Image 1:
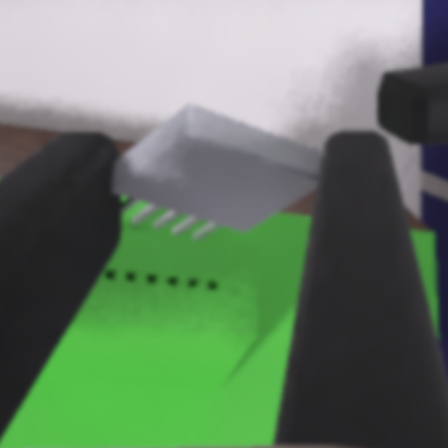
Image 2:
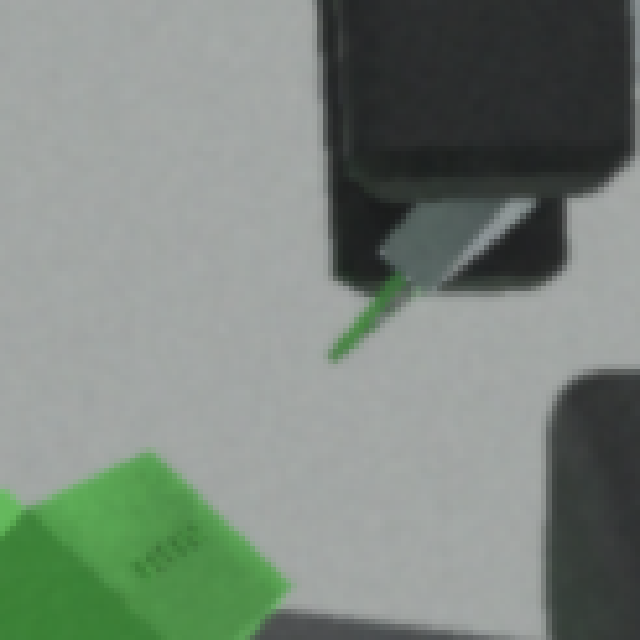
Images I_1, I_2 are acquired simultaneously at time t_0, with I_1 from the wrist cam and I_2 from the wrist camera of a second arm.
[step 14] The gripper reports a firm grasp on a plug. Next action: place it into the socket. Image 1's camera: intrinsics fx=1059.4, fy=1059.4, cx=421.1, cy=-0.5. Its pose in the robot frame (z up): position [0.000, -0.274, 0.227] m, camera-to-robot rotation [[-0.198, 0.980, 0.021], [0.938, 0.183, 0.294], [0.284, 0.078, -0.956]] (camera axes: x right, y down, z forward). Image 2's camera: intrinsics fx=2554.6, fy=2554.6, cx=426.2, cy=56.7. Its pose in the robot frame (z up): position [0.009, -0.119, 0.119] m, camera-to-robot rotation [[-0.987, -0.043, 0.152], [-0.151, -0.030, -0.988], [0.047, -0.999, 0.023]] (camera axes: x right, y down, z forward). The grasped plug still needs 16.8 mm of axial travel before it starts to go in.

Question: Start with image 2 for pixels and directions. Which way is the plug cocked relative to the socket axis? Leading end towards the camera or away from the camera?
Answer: away
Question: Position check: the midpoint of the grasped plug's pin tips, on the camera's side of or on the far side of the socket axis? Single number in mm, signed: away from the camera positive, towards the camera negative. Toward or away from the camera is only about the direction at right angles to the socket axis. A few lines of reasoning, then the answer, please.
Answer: Image 2: leading end at [378, 320], socket at [171, 549]
Image 1: leading end at [145, 223], socket at [162, 279]
Let g be the gap along the axis, d the offset away from image 2's camera, and s the offset to the right in image 2
s ≈ 0.0 mm
In image 2 it looks 17.4 mm out along the axis: 0.96 g + 0.28 d = 17.4
In image 1 it looks -4.2 mm across the axis (right is positive): -0.93 d - 0.36 s = -4.2
Solving: g = 16.8 mm, d = 4.5 mm
So: 4.5
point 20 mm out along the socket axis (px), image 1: [191, 214]
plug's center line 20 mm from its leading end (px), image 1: [244, 154]
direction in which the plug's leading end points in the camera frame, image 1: [-0.65, 0.47, 0.59]
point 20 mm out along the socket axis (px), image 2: [407, 286]
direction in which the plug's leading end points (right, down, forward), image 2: [-0.58, 0.70, 0.42]
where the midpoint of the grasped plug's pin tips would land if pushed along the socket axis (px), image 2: [187, 533]
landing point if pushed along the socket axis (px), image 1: [125, 278]
